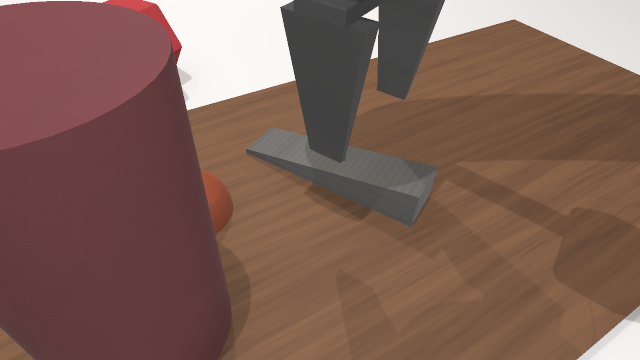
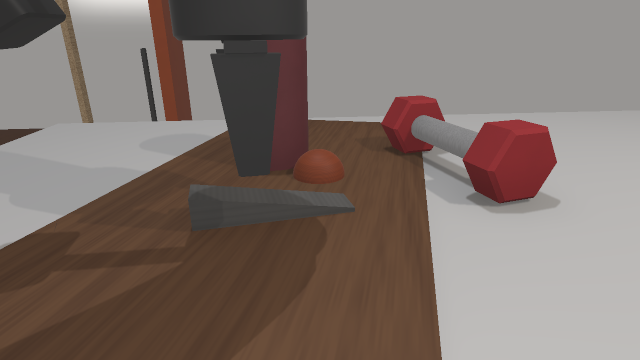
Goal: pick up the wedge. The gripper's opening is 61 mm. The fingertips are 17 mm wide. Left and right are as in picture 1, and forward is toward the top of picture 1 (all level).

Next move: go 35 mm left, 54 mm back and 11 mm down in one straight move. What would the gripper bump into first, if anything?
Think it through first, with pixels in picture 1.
Path of the gripper's tip: [362, 121] to [287, 216]
Height above the table: 40 mm to 29 mm
After 50 mm, a finger hits the cylinder at [176, 91].
Answer: The cylinder
